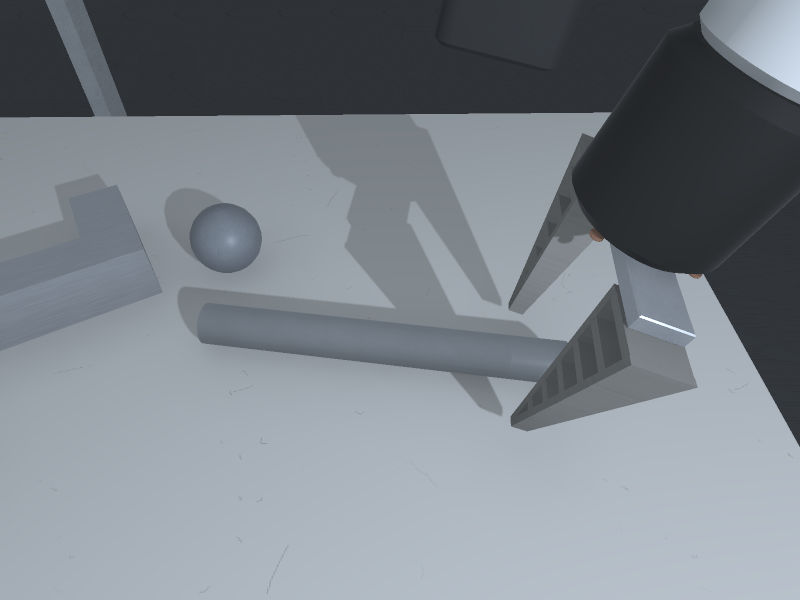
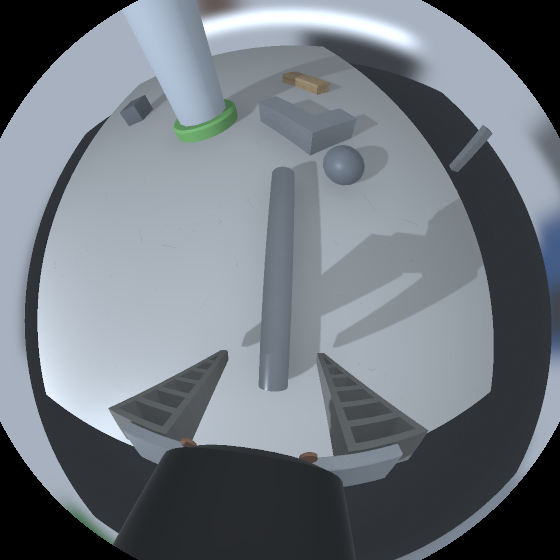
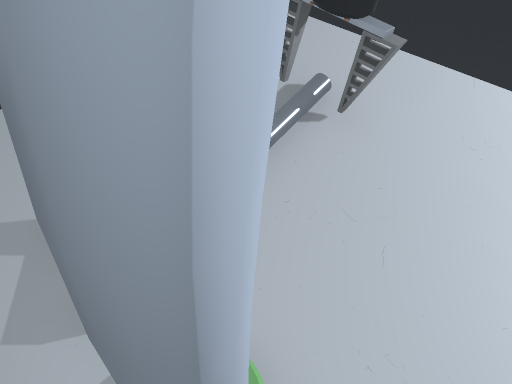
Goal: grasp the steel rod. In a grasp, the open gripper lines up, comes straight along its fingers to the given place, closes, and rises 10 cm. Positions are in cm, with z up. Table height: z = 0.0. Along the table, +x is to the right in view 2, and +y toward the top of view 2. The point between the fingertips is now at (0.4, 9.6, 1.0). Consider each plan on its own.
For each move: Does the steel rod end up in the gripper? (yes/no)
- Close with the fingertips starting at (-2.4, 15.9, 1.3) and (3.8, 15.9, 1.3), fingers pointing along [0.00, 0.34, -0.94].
yes
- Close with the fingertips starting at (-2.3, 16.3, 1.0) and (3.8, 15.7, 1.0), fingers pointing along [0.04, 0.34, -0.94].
yes
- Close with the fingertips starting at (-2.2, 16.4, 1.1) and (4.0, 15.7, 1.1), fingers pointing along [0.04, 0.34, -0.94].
yes
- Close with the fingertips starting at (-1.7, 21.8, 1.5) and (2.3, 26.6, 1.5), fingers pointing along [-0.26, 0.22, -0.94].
no
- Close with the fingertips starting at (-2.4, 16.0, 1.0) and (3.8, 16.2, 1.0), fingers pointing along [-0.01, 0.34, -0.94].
yes
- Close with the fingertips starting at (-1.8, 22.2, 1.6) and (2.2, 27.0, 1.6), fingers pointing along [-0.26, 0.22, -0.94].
no
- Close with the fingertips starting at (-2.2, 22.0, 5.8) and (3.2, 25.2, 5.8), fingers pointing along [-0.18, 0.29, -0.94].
no
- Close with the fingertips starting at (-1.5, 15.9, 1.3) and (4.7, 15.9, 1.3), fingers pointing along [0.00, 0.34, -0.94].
yes
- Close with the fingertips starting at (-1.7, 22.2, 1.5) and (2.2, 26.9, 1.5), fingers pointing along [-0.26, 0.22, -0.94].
no
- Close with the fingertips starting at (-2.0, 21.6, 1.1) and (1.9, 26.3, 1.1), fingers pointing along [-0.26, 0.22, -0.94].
no
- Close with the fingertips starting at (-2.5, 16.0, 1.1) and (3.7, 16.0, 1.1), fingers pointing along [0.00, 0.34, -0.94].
yes
